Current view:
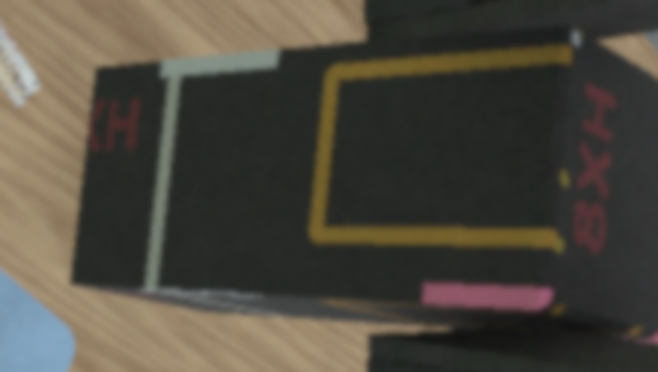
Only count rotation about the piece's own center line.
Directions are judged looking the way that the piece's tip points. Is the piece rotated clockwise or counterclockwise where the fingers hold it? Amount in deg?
Clockwise, 11°

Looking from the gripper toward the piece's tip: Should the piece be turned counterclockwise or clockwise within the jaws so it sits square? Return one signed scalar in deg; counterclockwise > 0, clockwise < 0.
+11

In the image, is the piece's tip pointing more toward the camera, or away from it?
Away

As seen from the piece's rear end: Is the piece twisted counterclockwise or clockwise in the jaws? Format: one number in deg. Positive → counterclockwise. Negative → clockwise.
-11

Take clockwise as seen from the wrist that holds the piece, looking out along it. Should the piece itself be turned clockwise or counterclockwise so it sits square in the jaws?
Counterclockwise
